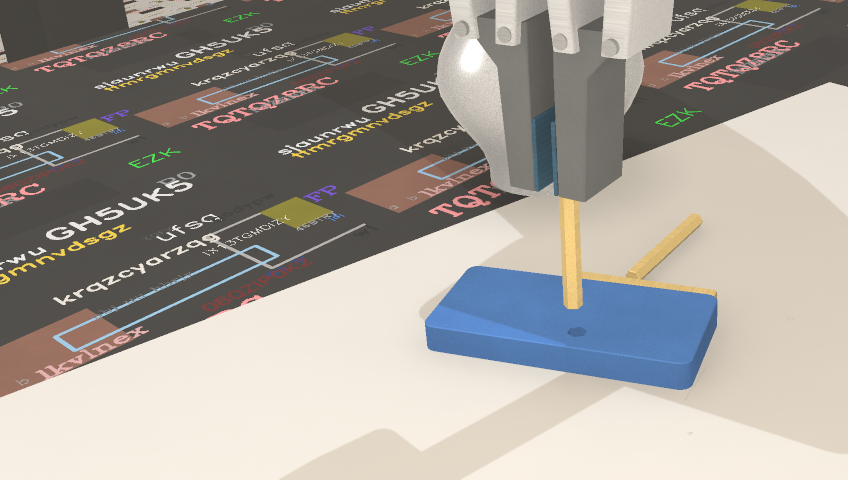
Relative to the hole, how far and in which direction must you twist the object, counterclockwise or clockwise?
Twist it 14° counterclockwise.
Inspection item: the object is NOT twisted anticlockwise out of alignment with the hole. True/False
True
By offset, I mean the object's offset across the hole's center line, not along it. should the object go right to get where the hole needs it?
yes
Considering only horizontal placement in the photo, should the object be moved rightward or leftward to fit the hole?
It should be moved rightward.
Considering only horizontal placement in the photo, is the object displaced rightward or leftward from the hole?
It's displaced leftward.
